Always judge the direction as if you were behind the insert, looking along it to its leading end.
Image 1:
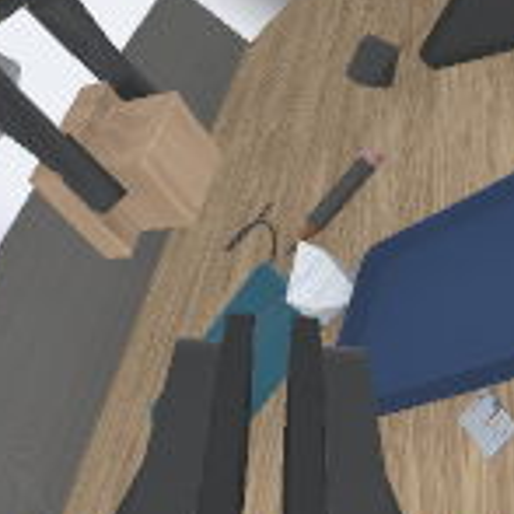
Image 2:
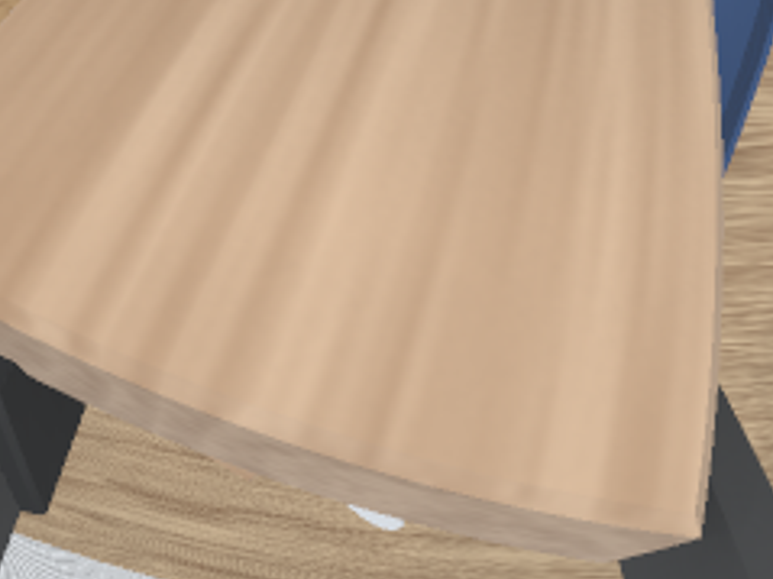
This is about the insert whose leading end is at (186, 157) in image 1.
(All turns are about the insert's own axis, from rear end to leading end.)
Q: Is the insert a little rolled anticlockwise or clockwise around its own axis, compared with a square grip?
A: Clockwise
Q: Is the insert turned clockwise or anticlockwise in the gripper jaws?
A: Clockwise
